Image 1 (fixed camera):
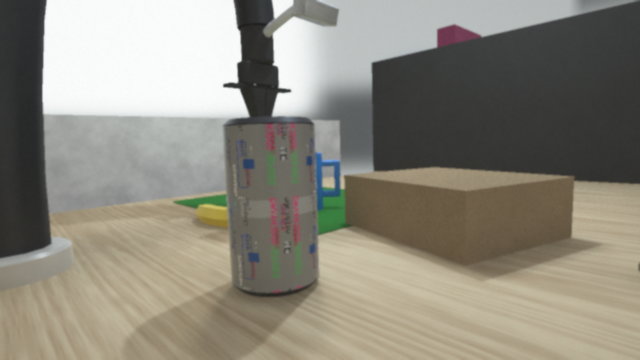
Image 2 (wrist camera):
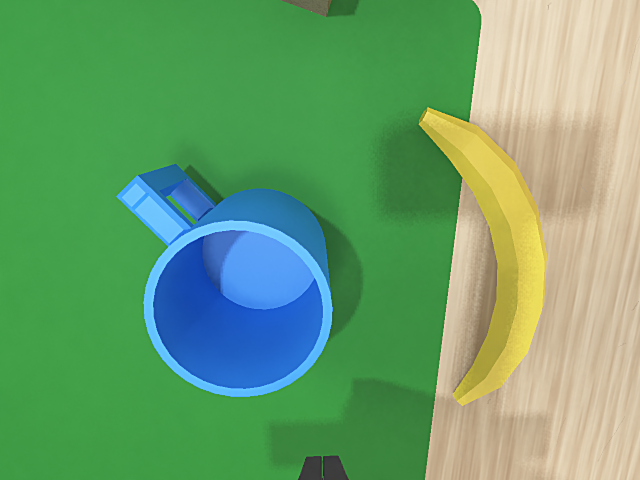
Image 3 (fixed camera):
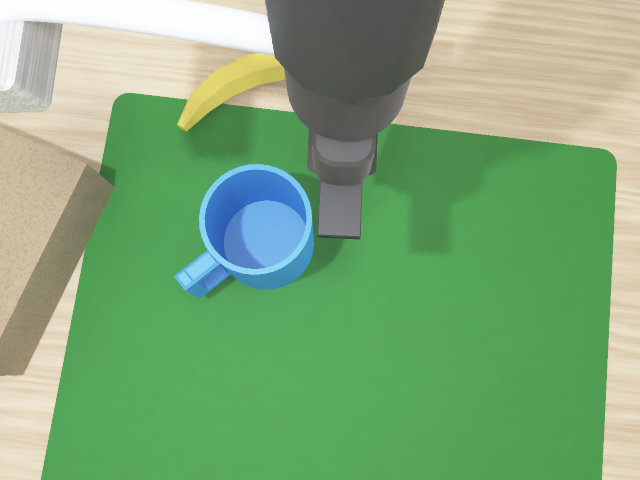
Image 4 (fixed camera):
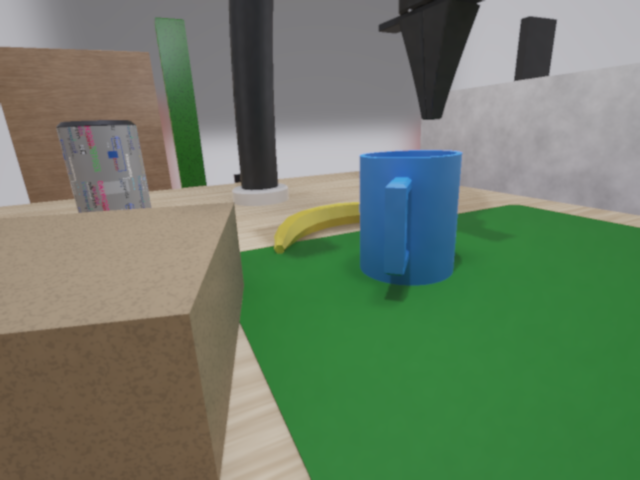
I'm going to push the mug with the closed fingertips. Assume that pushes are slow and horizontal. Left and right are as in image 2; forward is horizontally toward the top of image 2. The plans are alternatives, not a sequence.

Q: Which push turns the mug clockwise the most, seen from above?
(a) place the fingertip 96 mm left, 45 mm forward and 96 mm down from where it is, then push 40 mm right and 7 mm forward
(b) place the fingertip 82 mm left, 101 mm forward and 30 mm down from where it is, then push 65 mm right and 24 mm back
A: (b)

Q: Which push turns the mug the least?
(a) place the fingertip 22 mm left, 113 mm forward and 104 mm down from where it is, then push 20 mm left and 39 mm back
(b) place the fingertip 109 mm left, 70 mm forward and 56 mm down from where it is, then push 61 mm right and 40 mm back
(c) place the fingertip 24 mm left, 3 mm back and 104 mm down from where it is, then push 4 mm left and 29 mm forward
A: (c)

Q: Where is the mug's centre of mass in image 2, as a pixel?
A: (244, 263)
